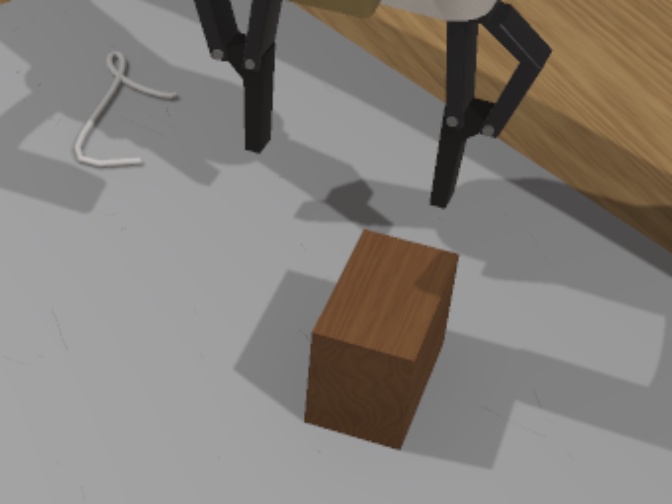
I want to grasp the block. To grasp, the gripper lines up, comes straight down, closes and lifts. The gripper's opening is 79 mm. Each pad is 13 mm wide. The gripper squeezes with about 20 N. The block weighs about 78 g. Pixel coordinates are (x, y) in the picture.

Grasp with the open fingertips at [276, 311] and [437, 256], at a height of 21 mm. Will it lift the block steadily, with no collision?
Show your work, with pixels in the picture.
Way in: clear.
The fingers overlap it by 29 mm from their tips.
They meet a corner or a slope.
That's too steep for friction to hold.
Answer: No.
